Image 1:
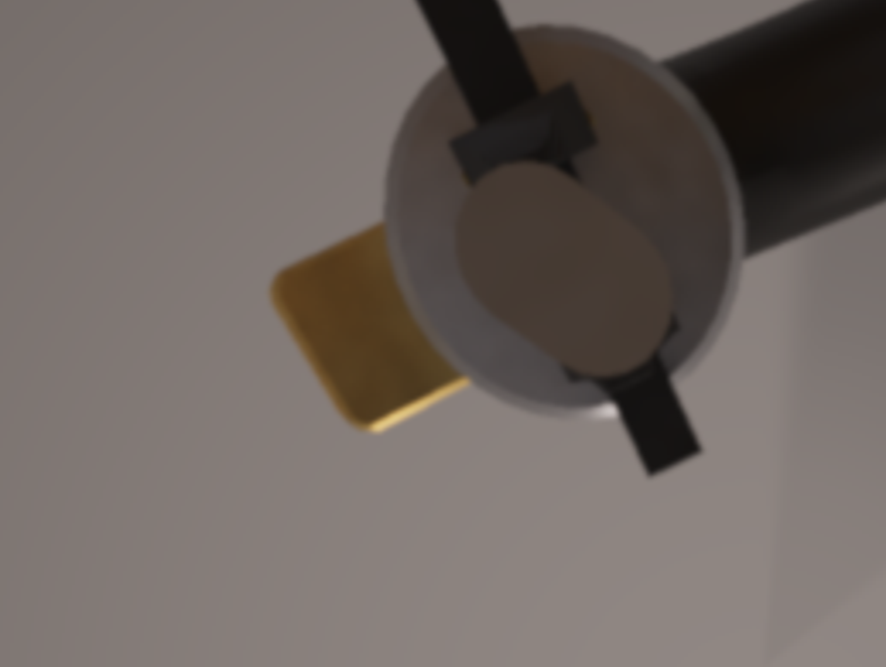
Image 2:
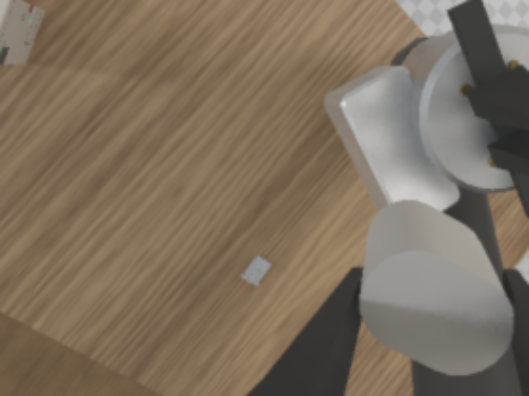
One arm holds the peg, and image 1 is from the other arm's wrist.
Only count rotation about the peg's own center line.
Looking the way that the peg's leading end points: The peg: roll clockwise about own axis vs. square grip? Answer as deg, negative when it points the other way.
30
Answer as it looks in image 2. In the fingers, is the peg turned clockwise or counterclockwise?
clockwise
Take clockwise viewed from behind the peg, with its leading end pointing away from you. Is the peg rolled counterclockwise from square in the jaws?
no
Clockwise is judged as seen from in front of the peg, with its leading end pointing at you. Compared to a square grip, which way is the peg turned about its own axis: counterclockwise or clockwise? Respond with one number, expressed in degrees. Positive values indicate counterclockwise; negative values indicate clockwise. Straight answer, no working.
30
